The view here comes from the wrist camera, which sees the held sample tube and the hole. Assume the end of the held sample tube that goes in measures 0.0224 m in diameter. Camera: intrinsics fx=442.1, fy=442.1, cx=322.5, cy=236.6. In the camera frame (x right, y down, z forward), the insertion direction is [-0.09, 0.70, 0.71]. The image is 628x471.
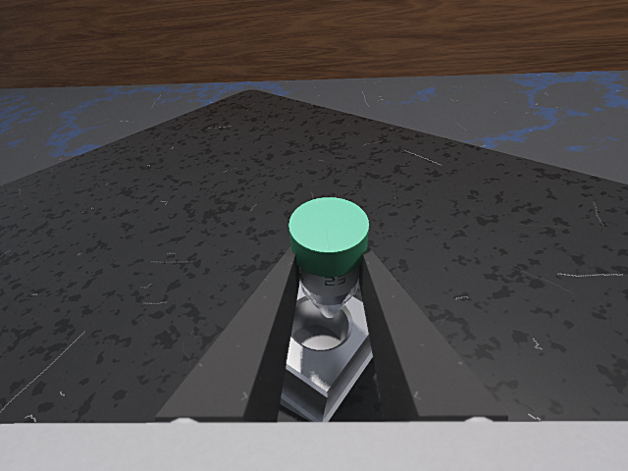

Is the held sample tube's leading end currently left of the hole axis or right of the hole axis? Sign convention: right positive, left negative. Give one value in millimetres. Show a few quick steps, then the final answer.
Tip at [329, 312], hole at [319, 321]
Gap along the axis ≈ 6.9 mm
Pushed straight in, it lands at [328, 321]
Its miss has a component of 8.3 px right
Scale that way ≈ 2.32 px/mm
Offset = 8.3 / 2.32 = 3.6 mm
So: 3.6

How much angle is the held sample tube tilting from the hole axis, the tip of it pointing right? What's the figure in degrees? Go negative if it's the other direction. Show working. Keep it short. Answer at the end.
Tip at [329, 312]
50 mm back along its center line: [328, 226]
If it were straight, that would be at [345, 227]
The difference has a component of 16.1 px left
At about 2.95 px/mm, that's 16.1 / 2.95 = 5.5 mm
Its rear end leans asin(5.5 / 50) = 6° that way, so its tip points right
So: 6

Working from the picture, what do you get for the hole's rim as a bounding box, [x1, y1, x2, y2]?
[289, 296, 349, 347]

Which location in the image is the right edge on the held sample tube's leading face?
[336, 313]

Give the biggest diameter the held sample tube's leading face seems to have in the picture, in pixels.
13

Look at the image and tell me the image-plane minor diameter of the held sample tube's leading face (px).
11

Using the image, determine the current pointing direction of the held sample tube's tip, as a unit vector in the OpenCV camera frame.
[0.02, 0.71, 0.71]

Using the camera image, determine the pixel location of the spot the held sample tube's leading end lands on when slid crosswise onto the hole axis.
[321, 311]
